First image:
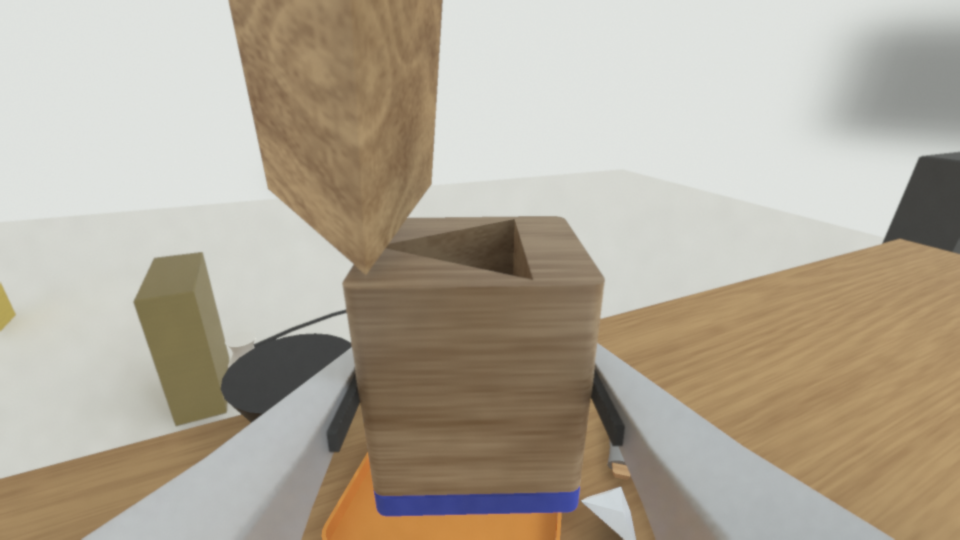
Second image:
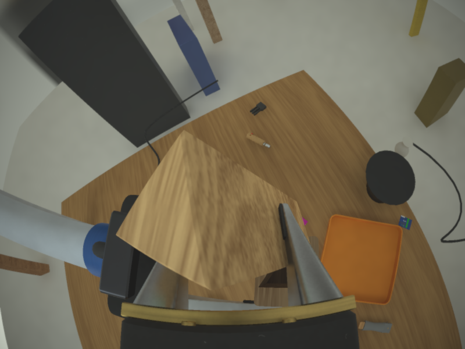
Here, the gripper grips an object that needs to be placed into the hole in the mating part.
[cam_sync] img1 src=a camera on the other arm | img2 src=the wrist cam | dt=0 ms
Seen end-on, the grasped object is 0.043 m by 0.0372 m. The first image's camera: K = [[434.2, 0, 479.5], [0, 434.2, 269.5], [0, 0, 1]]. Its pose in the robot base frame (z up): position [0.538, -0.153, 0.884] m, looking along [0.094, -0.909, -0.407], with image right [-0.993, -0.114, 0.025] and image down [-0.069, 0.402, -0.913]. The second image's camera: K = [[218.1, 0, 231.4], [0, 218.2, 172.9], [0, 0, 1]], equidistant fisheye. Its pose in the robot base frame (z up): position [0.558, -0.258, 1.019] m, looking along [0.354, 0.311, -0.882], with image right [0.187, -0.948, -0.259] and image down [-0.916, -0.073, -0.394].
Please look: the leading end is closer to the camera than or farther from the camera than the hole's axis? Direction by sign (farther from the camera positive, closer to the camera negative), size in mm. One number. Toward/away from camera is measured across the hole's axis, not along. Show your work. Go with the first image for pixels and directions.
Leading end at [357, 213], hole at [473, 244]
Gap along the axis ≈ 8.0 mm
Pushed straight in, it lands at [361, 243]
Its miss has a component of 8.1 px farther from the camera
Scale that way ≈ 1.34 px/mm
Offset = 8.1 / 1.34 = 6.0 mm
=> 6.0
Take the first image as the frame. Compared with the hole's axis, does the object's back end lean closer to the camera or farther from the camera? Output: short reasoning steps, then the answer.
If it were straight, the object would be seen about 74° from end-on
It's seen about 57° from end-on
Its back end leans 74 - 57 = 17° closer to the camera, so its leading end points farther from the camera
=> Closer
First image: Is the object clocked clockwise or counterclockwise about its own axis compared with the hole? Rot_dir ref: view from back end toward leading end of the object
Clockwise
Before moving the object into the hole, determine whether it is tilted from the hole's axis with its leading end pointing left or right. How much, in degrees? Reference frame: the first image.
Left, 5°
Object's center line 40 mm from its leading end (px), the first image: [346, 40]
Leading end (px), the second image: [290, 233]
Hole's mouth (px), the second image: [287, 272]
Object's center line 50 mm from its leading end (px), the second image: [265, 231]
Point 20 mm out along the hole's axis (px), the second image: [286, 272]
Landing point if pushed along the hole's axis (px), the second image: [290, 235]
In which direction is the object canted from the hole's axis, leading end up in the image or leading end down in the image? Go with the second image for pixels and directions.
Up
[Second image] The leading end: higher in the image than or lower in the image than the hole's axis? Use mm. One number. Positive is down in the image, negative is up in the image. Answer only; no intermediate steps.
-29.0
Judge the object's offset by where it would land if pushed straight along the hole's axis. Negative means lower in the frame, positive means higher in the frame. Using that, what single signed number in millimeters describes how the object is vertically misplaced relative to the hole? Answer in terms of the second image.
+29.0 mm
